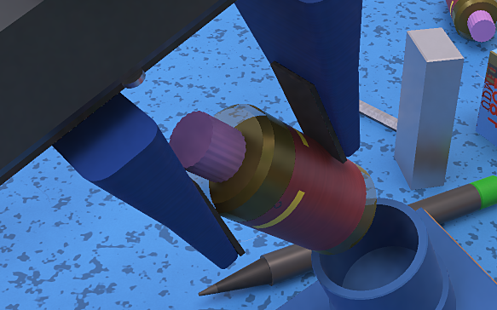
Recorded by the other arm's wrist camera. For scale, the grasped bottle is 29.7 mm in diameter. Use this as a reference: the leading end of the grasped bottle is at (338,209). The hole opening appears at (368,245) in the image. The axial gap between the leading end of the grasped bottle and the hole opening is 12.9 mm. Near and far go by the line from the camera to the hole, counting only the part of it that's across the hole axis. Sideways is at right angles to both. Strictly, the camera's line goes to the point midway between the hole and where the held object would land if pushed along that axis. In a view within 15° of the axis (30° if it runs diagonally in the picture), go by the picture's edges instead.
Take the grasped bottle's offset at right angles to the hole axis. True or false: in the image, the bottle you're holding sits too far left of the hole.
True
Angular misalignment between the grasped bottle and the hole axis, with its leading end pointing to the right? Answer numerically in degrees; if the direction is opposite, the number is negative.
23
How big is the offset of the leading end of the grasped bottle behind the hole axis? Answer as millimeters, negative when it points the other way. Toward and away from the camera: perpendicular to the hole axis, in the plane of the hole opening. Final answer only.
7.9
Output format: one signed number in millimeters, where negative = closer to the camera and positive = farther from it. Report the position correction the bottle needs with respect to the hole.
-7.9
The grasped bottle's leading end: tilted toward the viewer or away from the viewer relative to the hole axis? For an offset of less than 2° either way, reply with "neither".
away
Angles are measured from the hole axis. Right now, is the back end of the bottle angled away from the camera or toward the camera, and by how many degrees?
Toward the camera, 9 degrees
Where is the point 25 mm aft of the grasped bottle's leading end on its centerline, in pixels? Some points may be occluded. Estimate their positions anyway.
(289,186)
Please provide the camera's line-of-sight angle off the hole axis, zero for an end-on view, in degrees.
37
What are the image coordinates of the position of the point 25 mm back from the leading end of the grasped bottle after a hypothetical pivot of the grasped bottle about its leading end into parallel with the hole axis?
(314,158)
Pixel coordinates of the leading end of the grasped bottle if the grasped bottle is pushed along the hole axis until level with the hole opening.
(350,232)
